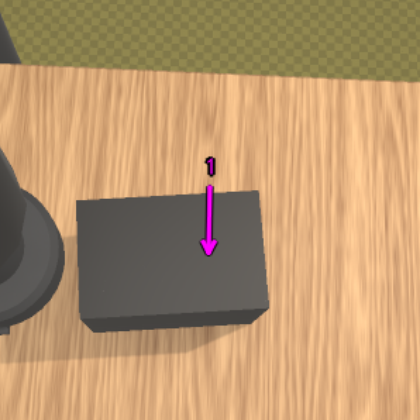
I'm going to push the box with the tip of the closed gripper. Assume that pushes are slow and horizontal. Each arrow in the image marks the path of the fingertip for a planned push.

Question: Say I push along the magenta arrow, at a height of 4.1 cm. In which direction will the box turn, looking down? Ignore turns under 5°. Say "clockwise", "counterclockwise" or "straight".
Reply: clockwise
